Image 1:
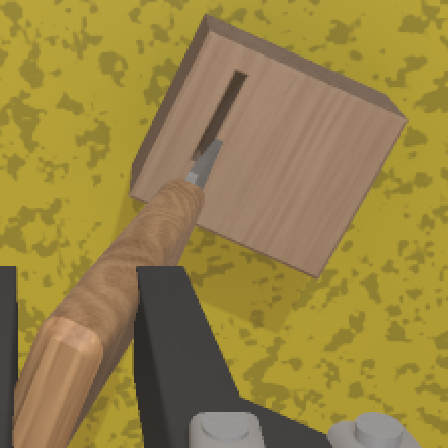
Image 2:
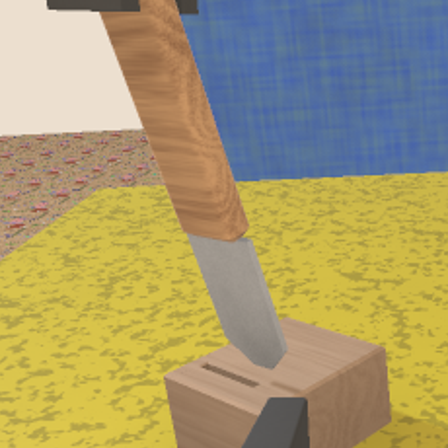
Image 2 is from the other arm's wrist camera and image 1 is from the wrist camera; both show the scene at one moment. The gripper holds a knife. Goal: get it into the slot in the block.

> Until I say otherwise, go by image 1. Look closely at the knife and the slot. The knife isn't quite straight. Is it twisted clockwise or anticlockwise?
anticlockwise

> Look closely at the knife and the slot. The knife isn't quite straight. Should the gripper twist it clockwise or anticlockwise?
clockwise

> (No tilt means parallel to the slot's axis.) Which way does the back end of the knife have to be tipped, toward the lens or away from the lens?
Away from the lens

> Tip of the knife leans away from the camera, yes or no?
Yes

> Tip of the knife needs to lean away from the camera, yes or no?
No

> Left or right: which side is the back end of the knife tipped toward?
Left

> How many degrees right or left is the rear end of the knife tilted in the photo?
10° left.

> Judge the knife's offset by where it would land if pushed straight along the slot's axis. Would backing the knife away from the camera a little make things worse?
Yes

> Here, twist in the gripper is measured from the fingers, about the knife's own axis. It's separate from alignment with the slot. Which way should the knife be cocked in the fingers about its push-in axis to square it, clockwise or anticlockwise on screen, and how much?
anticlockwise, 21°

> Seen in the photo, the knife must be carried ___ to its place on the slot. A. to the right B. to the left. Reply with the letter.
A

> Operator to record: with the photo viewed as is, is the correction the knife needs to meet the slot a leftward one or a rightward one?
Rightward
